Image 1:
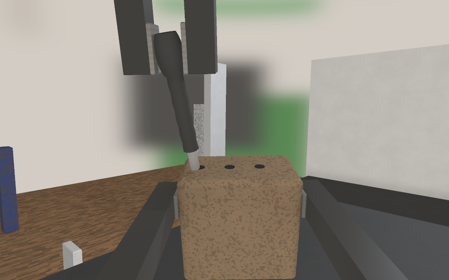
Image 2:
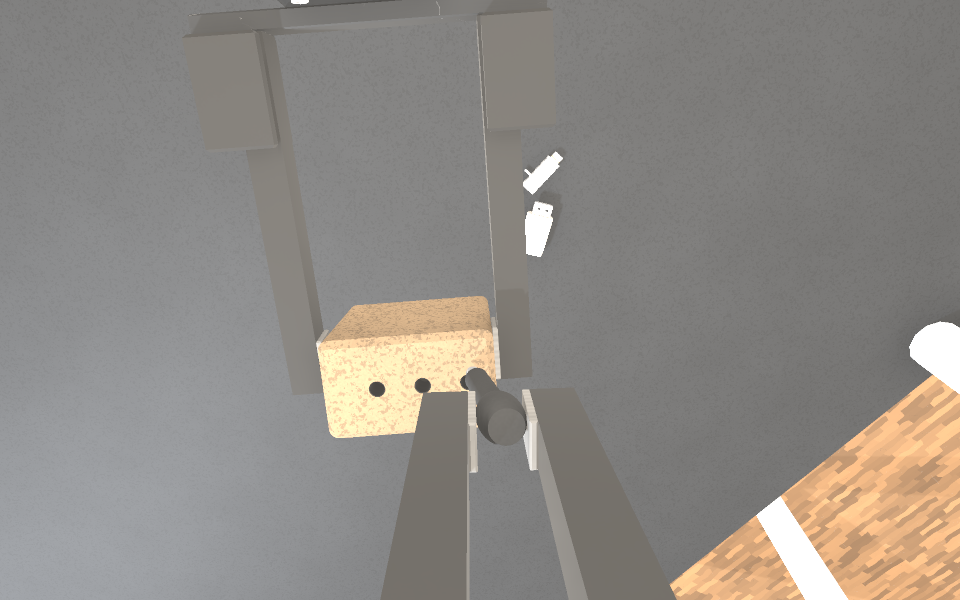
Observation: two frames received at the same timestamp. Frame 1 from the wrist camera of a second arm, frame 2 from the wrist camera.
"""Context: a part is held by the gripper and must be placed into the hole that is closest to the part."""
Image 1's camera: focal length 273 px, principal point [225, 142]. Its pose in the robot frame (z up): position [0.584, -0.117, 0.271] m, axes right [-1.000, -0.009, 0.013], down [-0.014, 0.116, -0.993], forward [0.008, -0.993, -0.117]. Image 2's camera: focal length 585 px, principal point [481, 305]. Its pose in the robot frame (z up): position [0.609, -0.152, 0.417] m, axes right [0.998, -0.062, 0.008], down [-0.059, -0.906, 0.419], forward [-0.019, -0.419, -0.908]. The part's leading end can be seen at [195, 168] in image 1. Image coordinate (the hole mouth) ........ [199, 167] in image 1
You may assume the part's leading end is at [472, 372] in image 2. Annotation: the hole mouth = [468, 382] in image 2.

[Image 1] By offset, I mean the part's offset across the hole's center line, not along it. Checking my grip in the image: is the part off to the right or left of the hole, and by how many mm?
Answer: Left, 2.2 mm
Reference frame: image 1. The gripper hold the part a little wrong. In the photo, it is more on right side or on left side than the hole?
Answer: Left side
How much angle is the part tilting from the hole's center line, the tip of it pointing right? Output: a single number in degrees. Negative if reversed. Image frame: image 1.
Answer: 8
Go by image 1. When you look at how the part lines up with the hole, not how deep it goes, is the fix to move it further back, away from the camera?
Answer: Yes
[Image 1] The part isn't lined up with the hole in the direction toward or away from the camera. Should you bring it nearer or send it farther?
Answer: Farther
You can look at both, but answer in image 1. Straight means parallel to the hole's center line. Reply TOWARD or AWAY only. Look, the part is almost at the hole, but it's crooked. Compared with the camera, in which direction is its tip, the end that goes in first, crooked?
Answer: AWAY
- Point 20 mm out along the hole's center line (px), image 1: [197, 131]
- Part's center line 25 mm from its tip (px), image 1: [185, 124]
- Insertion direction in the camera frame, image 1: [0.02, 0.95, 0.32]
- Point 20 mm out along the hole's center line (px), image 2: [468, 404]
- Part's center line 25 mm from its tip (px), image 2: [482, 388]
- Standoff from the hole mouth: 1.1 mm
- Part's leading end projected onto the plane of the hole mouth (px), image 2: [472, 371]
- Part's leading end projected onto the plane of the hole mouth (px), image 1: [195, 170]
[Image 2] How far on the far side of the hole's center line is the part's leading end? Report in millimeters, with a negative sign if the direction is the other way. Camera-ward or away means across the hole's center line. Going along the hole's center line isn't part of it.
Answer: -3.9
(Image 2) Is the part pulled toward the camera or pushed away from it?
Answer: pulled
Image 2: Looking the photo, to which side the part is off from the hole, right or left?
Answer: Right
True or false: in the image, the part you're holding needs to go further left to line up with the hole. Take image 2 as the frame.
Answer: True
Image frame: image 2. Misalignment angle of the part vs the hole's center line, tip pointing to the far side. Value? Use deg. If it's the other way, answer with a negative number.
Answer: 8
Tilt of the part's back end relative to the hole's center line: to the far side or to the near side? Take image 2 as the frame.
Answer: Near side
